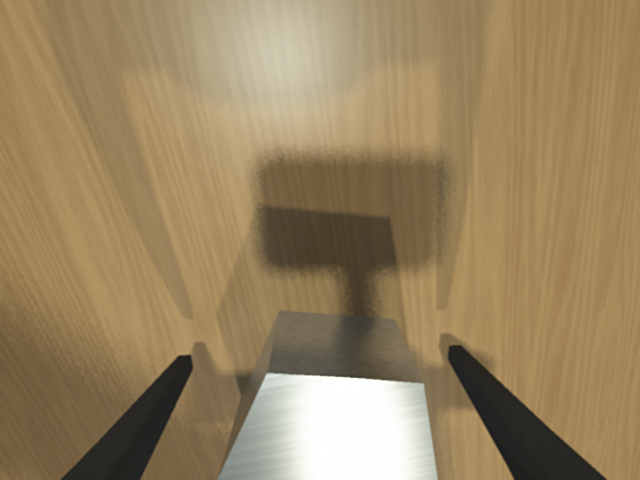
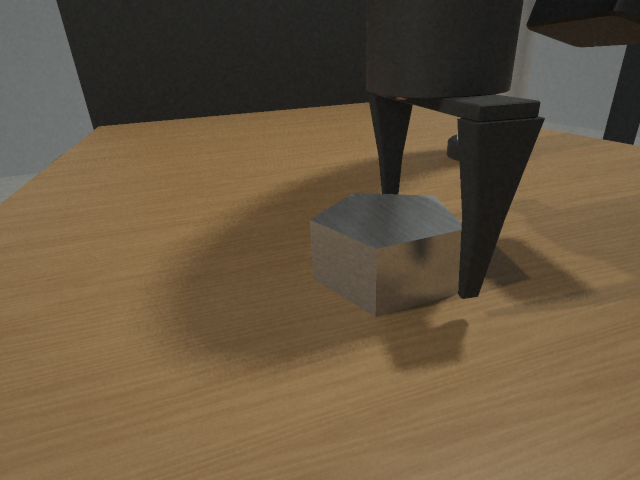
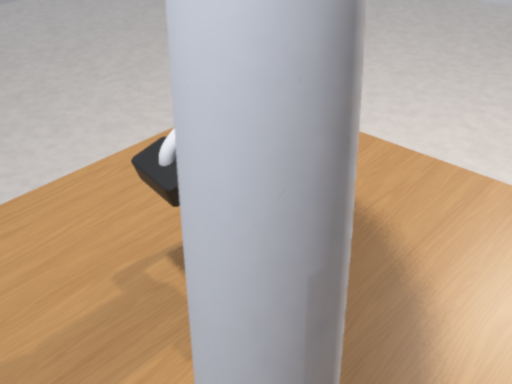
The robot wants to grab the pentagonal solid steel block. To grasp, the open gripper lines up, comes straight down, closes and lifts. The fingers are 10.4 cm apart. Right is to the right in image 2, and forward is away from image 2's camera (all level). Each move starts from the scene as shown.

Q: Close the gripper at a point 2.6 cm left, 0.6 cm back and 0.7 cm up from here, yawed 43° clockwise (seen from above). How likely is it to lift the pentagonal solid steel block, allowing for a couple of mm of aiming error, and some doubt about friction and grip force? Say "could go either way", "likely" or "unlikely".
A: could go either way

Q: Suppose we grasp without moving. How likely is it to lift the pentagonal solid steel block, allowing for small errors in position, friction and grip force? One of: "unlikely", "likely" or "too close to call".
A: unlikely

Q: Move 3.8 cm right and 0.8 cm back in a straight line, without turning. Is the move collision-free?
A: Yes

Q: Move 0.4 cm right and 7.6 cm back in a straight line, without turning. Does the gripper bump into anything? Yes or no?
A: Yes

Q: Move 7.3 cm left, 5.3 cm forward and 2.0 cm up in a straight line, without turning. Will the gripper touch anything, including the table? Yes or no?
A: Yes

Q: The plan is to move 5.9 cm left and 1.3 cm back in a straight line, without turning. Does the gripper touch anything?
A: No
